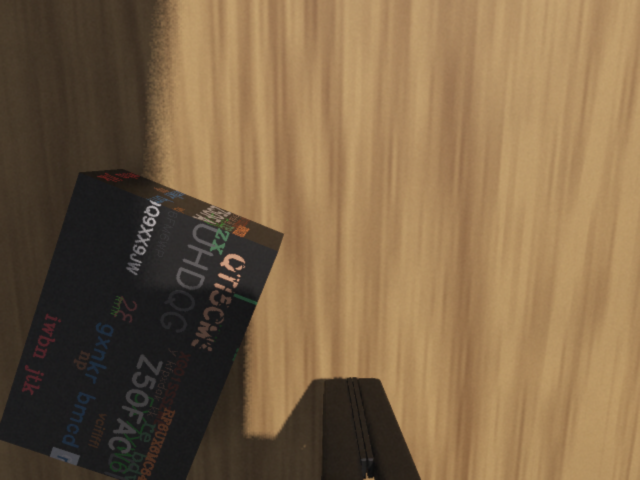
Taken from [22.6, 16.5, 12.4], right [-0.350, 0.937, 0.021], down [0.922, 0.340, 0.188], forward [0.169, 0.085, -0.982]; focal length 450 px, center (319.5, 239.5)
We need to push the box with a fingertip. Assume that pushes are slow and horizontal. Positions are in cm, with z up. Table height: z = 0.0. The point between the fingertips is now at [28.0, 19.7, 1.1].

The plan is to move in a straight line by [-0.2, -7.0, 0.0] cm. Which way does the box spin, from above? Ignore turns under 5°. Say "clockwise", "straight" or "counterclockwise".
counterclockwise

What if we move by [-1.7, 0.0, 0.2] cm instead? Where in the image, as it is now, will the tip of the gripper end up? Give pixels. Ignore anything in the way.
[375, 333]

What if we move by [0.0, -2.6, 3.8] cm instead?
[238, 444]
